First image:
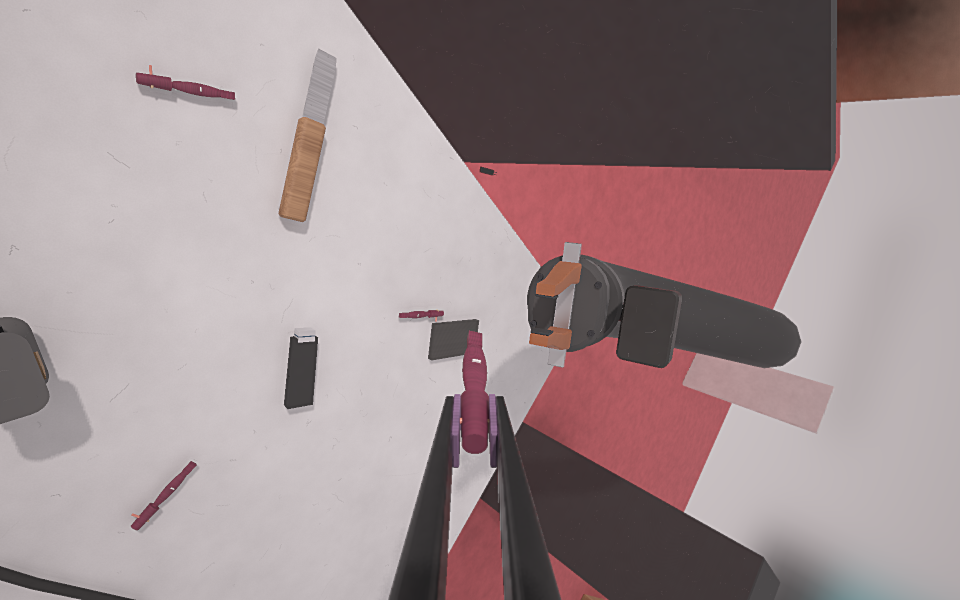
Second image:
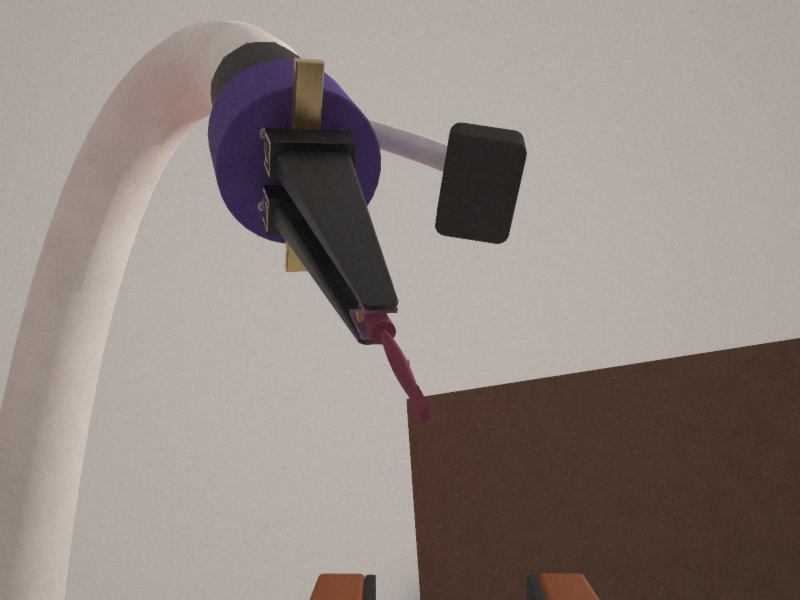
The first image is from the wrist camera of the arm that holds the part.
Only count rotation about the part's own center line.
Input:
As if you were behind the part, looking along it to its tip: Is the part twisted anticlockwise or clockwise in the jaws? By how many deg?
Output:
12.9 degrees clockwise

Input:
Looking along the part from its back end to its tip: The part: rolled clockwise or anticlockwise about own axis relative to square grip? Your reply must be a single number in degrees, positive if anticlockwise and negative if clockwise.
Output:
-12.9
